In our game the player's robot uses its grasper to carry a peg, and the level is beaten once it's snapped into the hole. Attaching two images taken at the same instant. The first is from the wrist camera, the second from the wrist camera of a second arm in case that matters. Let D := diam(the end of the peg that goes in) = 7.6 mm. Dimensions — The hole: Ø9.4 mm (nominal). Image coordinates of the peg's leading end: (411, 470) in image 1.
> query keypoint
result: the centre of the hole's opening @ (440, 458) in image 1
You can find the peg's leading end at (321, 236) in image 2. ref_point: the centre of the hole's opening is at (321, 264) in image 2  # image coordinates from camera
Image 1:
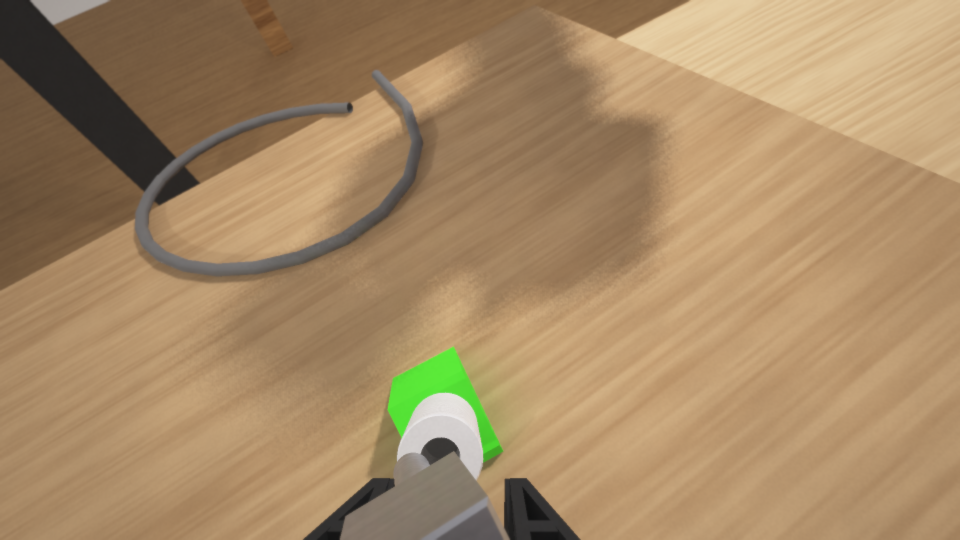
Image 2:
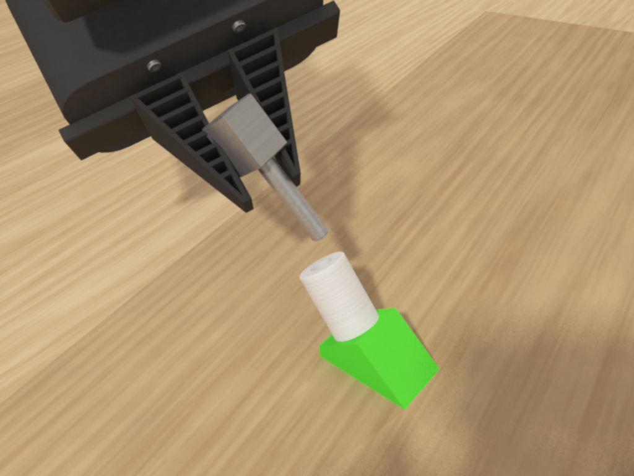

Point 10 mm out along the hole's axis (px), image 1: (438, 472)
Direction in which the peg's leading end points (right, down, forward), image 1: [-0.20, 0.18, 0.96]
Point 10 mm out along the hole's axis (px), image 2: (308, 242)
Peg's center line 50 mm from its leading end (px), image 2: (241, 132)
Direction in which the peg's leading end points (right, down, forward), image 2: [0.58, 0.76, 0.29]
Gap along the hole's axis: 9.6 mm
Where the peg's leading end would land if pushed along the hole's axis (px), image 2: (333, 257)
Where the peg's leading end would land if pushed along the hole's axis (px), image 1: (415, 456)

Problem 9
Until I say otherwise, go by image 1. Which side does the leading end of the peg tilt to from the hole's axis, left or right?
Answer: Left

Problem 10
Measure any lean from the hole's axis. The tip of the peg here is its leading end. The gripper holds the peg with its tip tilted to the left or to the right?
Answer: The tip is tilted to the left.

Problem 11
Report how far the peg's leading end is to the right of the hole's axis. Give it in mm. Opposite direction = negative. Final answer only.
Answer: -5.6

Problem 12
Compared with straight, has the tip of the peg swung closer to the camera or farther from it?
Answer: farther

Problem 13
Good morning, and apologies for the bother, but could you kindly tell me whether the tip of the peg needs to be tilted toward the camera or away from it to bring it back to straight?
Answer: Toward
